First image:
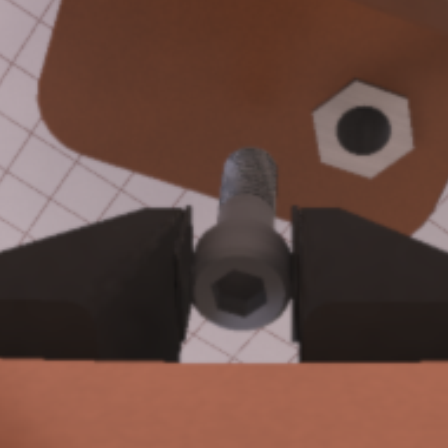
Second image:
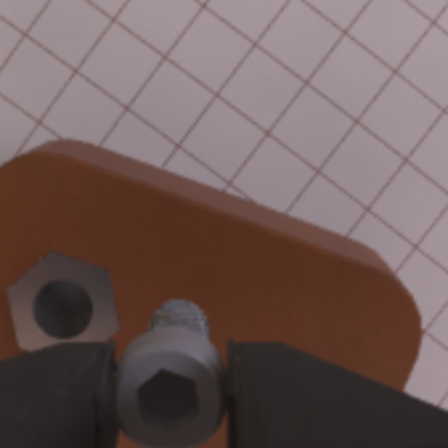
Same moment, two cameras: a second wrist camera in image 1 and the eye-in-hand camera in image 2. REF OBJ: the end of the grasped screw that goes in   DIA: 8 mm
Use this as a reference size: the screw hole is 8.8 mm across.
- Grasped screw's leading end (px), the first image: [250, 169]
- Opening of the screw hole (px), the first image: [363, 130]
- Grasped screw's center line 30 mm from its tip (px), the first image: [240, 286]
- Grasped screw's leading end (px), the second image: [179, 328]
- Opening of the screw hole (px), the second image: [62, 309]
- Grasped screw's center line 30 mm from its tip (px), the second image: [168, 396]
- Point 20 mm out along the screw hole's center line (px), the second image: [40, 345]
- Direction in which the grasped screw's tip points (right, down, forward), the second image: [-0.01, -0.26, 0.97]
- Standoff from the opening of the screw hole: 12.6 mm
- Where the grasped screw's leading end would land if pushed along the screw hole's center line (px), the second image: [182, 307]
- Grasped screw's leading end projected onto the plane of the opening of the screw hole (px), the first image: [254, 132]
